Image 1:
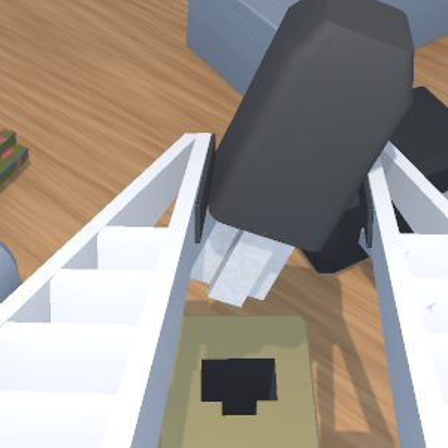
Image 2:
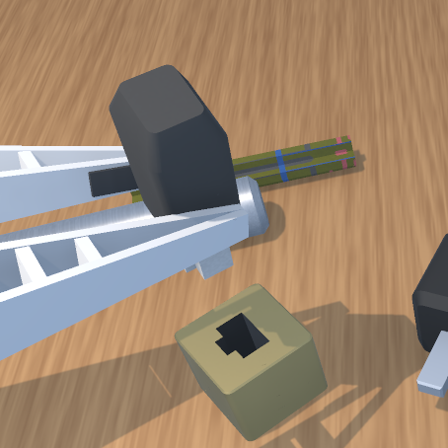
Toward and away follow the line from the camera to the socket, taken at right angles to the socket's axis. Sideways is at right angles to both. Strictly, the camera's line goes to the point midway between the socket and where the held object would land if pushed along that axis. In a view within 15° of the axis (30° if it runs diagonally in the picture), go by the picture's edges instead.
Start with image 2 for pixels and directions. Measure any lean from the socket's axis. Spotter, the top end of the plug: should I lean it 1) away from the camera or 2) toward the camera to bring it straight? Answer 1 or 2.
1

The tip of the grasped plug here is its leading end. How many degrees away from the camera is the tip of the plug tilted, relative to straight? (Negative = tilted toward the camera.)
17°

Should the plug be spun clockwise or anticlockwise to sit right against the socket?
anticlockwise

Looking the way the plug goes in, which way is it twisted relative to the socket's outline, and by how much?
Clockwise, 5°

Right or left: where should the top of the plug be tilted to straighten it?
left

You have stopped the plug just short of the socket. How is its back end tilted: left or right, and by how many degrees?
Right, 4°

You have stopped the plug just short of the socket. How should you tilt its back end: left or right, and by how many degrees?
Left, 4°

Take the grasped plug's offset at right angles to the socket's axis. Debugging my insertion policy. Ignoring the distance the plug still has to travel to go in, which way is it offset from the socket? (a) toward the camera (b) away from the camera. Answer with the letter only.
b

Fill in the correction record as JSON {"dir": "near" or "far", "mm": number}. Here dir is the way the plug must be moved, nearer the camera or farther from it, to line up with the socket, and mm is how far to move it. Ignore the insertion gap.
{"dir": "near", "mm": 4}
